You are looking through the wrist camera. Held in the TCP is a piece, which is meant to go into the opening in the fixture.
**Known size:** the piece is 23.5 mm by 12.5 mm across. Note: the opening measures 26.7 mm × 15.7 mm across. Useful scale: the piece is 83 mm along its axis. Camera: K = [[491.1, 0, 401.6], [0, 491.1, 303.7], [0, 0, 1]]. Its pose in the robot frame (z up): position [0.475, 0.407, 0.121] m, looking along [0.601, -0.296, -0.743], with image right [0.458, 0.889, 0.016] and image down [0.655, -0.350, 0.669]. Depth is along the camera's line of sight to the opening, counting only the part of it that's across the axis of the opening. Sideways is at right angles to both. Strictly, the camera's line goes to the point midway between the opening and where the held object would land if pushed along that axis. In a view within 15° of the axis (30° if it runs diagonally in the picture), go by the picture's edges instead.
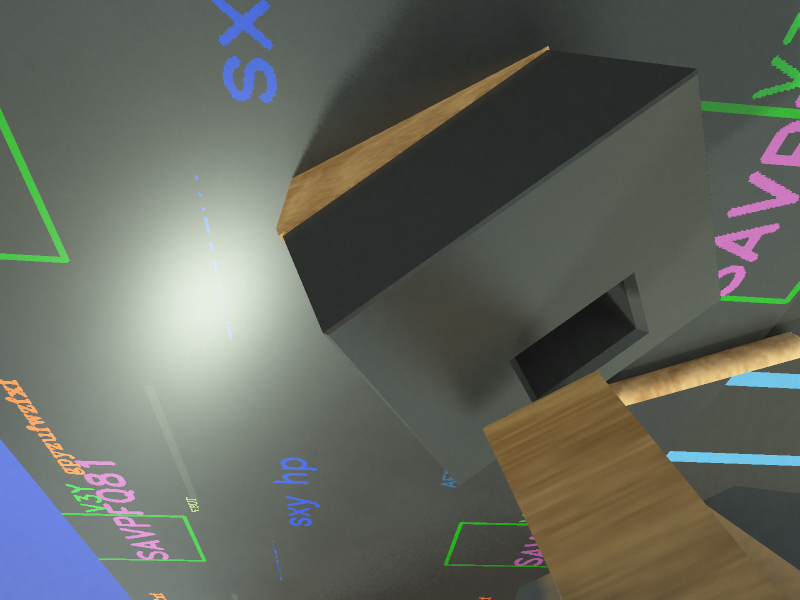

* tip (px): [547, 417]
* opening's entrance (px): [583, 346]
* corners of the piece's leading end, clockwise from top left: [482, 427], [596, 370], [608, 407], [502, 460]
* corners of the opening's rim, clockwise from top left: [518, 361], [628, 283], [641, 332], [541, 403]
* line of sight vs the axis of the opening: 54°
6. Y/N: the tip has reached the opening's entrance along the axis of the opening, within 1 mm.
no
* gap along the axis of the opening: 8.7 mm
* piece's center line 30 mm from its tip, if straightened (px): [669, 557]
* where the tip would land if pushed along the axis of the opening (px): [522, 389]
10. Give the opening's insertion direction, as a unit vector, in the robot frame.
[0.00, -0.38, -0.93]
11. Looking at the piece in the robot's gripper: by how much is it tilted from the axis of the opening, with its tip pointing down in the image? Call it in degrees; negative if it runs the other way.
-8
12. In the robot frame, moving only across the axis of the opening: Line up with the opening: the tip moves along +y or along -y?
+y
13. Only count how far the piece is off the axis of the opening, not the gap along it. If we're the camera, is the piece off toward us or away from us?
toward us
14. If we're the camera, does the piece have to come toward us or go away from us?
away from us
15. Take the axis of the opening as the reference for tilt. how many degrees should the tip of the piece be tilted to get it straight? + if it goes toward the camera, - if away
+2°
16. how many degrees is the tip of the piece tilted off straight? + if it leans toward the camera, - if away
-2°
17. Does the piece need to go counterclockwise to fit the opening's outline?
Yes
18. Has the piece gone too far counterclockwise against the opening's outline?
No
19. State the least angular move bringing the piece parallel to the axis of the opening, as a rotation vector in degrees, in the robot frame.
[-8, 0, 0]
